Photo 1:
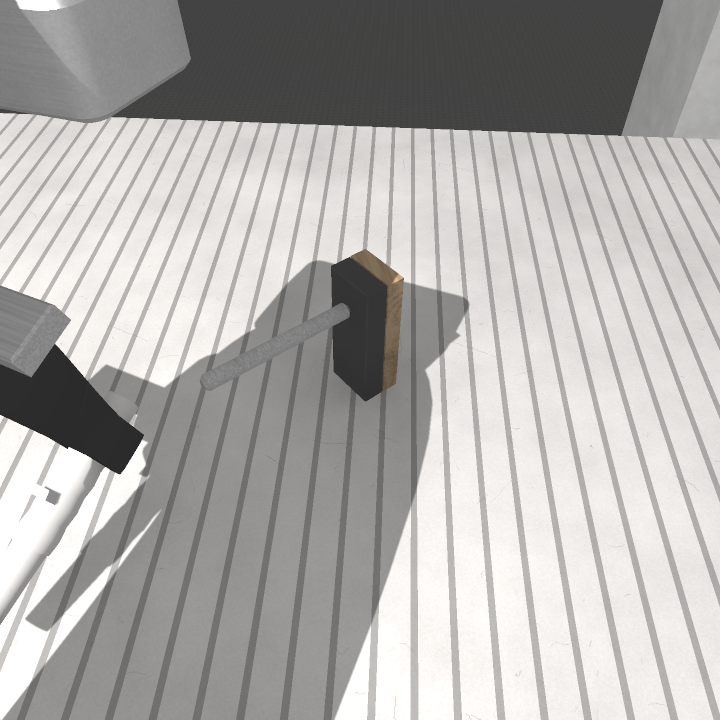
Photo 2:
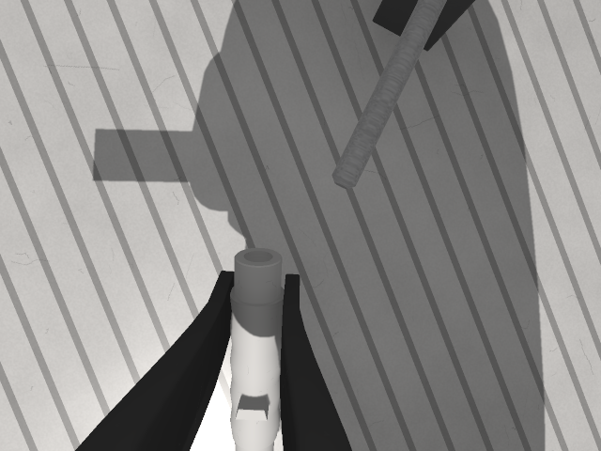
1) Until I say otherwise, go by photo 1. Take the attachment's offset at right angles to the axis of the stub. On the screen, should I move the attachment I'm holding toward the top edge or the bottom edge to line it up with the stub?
bottom
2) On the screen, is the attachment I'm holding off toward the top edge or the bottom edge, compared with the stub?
top
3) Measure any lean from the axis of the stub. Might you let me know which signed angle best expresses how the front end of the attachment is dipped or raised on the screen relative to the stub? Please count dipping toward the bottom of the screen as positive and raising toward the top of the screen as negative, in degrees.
-31°
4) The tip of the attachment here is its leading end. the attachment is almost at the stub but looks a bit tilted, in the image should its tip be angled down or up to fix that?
its tip should be angled down.
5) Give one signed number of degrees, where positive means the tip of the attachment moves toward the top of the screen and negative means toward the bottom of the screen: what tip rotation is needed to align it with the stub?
-31
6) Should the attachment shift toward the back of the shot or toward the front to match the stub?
Toward the front
